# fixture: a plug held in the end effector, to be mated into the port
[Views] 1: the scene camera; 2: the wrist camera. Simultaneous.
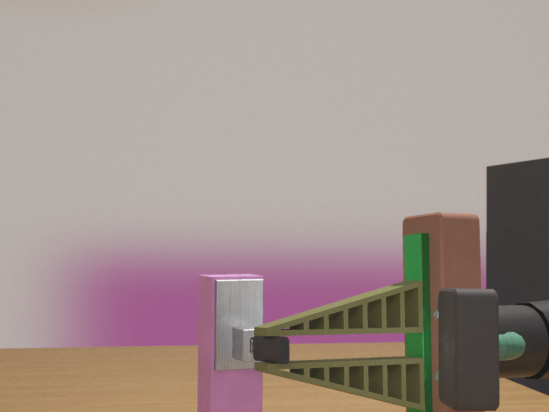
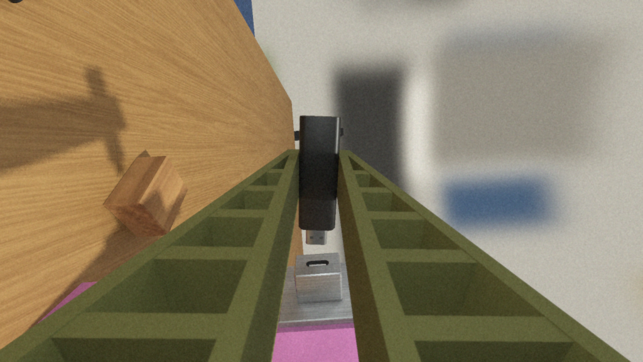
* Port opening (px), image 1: [252, 345]
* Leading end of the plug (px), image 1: [252, 347]
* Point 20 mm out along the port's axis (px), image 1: [268, 350]
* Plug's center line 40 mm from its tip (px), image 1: [278, 349]
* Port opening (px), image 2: [317, 263]
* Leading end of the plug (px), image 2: [316, 243]
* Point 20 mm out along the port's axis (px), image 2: [313, 219]
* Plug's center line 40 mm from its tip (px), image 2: [319, 141]
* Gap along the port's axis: 0.72 cm
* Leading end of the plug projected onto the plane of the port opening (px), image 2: [317, 257]
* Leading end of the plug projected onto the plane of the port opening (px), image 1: [247, 345]
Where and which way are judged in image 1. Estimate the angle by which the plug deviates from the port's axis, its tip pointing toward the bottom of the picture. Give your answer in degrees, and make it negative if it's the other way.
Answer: 3.7
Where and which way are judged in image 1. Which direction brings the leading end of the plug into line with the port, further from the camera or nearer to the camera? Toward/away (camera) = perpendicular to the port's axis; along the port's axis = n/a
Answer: Further
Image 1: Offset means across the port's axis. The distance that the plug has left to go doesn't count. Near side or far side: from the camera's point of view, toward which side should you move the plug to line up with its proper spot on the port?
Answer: Far side
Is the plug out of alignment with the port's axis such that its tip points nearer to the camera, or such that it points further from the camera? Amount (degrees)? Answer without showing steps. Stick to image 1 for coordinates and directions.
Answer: Further, 6.7°
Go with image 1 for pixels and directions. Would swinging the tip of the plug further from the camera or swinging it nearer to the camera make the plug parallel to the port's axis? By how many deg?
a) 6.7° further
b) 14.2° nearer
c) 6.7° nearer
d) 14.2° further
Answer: c
